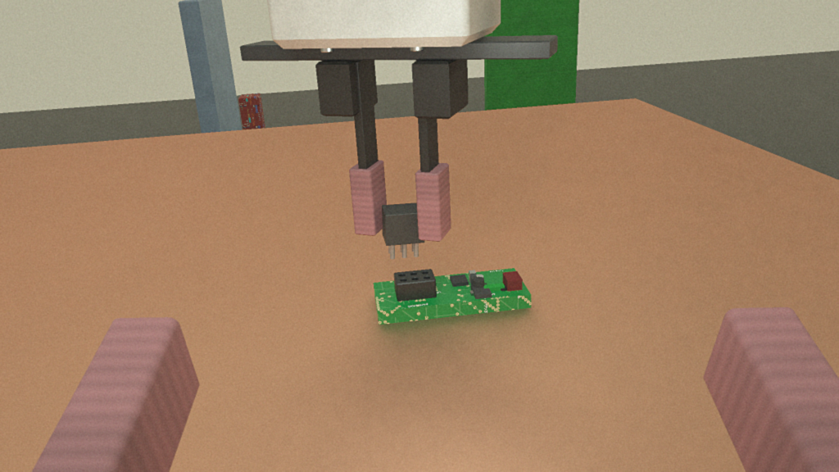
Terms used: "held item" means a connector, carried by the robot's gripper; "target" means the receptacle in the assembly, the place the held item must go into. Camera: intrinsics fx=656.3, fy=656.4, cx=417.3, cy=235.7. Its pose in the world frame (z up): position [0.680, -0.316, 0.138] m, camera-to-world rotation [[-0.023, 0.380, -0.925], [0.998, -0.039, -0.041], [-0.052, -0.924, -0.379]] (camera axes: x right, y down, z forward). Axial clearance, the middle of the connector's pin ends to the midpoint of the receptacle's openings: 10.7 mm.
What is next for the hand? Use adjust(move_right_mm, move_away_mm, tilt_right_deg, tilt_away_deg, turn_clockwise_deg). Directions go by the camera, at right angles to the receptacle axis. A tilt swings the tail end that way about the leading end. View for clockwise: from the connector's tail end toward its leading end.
adjust(4.1, 0.5, -3, 3, 3)

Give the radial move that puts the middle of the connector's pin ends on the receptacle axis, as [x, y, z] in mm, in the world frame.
[-0.7, 4.1, 0.0]

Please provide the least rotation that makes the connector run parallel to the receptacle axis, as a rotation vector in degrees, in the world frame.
[3, -3, 0]

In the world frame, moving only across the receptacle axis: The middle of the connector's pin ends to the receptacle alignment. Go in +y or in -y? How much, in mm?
+y, 4.1 mm

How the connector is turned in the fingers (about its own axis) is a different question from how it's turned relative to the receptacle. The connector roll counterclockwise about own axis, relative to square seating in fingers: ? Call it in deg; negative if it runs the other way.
30.3
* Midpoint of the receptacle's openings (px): [414, 276]
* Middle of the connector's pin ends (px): [403, 254]
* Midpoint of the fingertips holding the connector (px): [403, 231]
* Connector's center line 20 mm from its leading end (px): [403, 211]
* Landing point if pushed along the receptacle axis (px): [404, 277]
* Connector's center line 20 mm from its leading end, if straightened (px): [400, 210]
